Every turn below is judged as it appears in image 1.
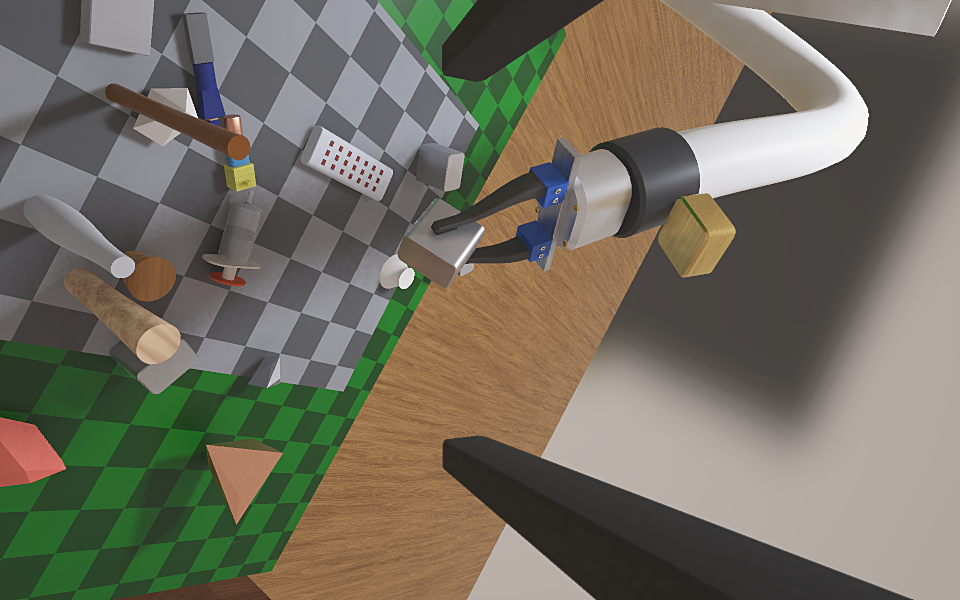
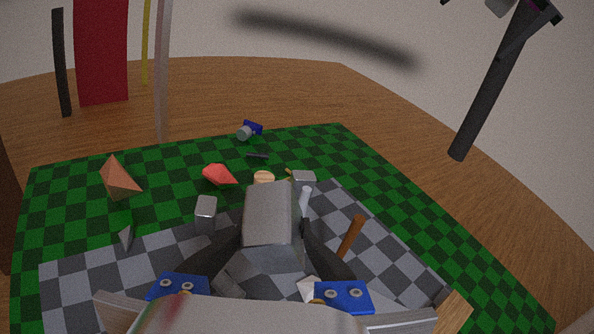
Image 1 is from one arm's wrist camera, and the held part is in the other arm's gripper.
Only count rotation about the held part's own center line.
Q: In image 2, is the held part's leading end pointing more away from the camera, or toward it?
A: Away

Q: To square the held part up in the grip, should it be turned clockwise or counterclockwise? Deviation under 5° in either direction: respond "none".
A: Counterclockwise

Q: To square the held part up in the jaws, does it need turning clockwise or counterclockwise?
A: Counterclockwise
